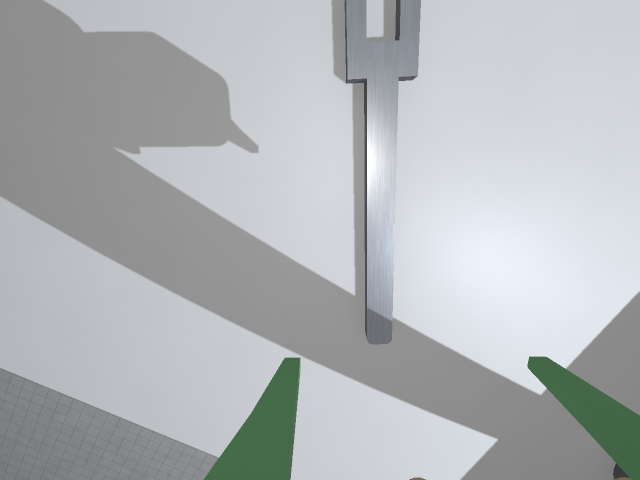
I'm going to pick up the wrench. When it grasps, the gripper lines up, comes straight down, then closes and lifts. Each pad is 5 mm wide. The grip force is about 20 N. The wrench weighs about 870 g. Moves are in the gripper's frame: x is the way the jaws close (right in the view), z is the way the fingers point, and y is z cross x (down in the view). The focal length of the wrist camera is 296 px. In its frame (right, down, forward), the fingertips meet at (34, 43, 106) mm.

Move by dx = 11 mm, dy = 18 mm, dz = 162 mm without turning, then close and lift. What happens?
It swings in the fingers, since they grip too far from its center of mass.

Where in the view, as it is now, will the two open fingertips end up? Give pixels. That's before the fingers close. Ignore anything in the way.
(325, 257) and (415, 256)

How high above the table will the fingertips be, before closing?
10 mm
